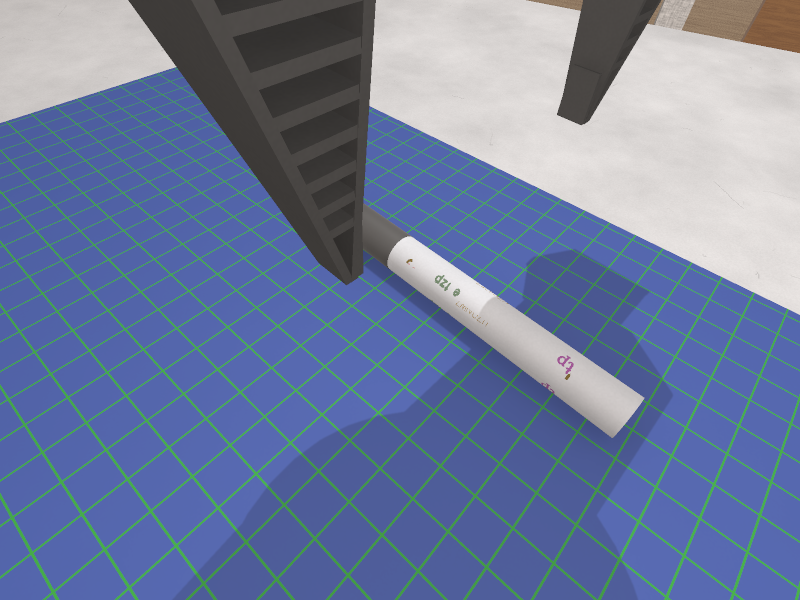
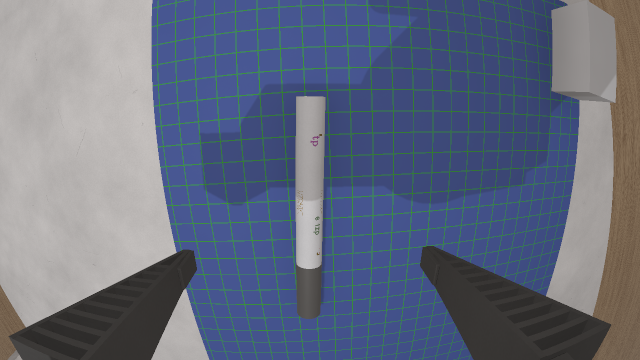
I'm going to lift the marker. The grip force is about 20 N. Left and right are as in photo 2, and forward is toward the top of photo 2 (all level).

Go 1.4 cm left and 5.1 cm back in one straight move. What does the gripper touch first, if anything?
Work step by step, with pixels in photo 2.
Path of the gripper's tip: (308, 261) to (283, 344)
Height above the table: 5.8 cm to 5.8 cm
Nothing is in the way.
Answer: Nothing
